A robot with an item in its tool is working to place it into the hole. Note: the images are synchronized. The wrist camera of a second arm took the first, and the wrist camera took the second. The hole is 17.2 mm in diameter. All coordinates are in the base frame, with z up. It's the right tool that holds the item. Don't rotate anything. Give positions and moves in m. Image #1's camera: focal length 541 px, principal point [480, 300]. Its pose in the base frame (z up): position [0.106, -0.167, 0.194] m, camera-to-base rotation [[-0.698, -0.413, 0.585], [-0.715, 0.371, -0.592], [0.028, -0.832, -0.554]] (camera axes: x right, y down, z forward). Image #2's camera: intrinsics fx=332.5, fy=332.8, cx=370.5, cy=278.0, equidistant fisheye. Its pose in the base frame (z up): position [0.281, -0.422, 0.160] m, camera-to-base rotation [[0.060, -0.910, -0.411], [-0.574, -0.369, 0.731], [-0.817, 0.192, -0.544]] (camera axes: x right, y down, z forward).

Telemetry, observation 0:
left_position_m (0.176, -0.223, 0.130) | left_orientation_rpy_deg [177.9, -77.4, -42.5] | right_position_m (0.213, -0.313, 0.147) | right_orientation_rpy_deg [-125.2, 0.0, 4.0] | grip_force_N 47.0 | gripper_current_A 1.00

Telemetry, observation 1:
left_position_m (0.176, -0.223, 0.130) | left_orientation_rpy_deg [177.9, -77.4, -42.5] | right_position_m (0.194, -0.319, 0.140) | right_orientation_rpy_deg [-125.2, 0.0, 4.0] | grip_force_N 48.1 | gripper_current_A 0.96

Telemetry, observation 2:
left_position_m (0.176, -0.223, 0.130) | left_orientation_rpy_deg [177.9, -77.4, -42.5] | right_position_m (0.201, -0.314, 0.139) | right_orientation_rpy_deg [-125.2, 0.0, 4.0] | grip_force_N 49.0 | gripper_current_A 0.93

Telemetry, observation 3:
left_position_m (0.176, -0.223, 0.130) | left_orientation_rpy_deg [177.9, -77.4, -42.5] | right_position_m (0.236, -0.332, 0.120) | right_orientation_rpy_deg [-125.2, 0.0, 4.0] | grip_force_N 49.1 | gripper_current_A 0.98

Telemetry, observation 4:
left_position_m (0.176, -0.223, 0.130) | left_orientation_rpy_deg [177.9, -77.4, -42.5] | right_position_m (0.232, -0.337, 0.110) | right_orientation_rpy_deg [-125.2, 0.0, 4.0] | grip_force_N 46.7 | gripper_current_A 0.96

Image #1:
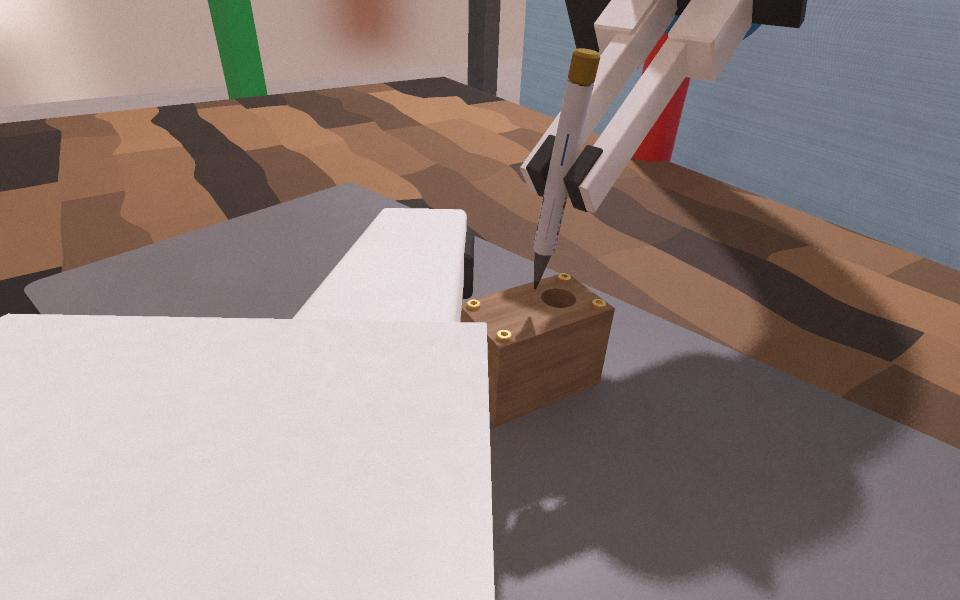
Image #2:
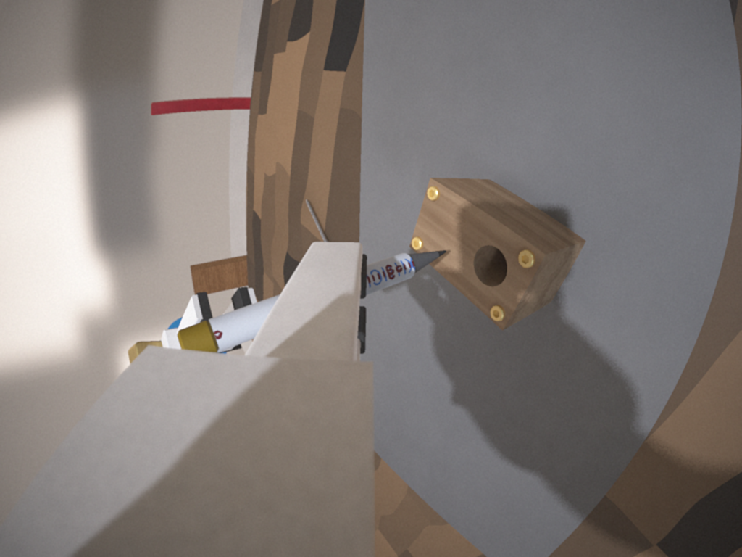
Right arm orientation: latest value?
[-125.2, 0.0, 4.0]

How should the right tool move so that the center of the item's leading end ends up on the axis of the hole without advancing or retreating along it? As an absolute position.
(0.229, -0.353, 0.110)

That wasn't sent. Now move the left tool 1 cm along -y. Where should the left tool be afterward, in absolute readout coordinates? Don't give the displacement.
(0.176, -0.233, 0.130)
